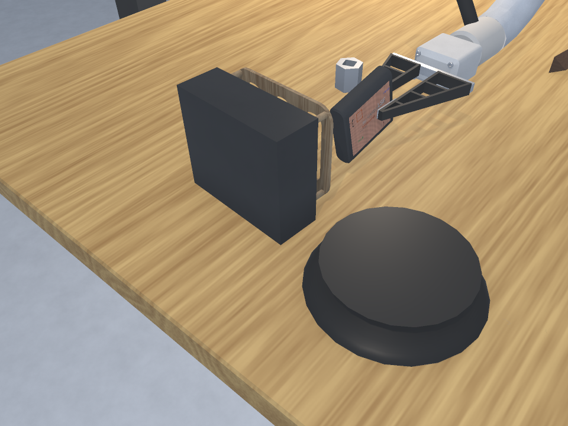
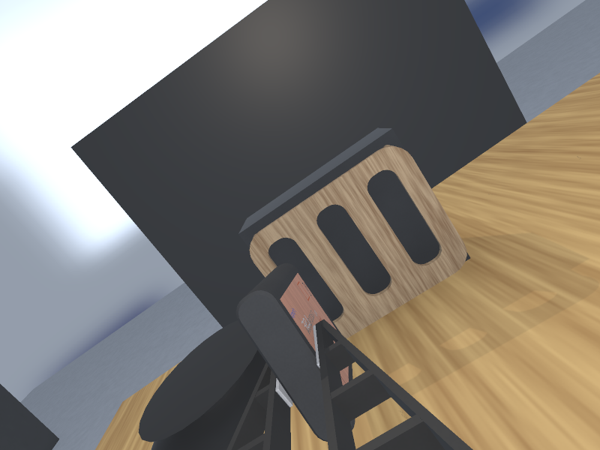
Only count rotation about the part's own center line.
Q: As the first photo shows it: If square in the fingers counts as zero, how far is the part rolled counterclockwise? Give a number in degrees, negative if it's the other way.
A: 0
